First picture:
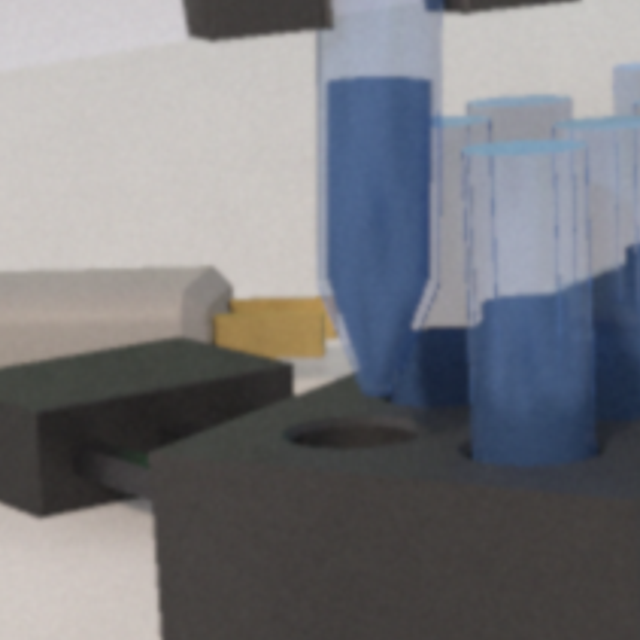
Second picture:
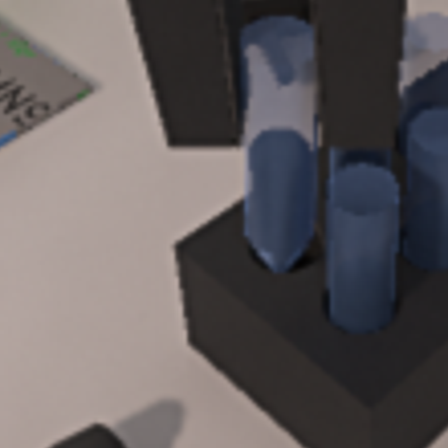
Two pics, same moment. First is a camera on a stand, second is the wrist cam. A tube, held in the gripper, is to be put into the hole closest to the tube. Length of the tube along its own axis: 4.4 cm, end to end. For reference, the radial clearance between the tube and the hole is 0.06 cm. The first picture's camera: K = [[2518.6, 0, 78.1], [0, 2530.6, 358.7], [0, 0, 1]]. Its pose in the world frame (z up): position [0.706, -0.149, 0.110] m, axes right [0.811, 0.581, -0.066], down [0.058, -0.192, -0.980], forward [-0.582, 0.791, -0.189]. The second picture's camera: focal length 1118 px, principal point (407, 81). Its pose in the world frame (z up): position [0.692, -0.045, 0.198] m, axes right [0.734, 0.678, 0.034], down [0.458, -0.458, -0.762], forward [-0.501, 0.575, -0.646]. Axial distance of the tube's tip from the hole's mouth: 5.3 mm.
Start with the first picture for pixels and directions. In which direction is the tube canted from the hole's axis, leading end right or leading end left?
Left
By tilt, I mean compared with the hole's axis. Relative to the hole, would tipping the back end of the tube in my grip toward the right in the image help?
No
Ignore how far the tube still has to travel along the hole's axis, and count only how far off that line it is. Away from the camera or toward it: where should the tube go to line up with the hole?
Away from it
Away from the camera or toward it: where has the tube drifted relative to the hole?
Toward it
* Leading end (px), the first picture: (377, 393)
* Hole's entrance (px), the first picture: (353, 431)
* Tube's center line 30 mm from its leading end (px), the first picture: (378, 20)
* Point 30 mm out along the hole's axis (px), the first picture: (337, 78)
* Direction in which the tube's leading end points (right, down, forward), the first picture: [0.02, 0.98, 0.21]
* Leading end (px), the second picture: (280, 267)
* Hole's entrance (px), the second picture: (286, 242)
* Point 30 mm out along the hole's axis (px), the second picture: (279, 101)
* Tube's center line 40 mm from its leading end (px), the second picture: (280, 67)
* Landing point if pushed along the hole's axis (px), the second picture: (281, 289)
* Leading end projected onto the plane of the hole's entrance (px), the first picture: (380, 456)
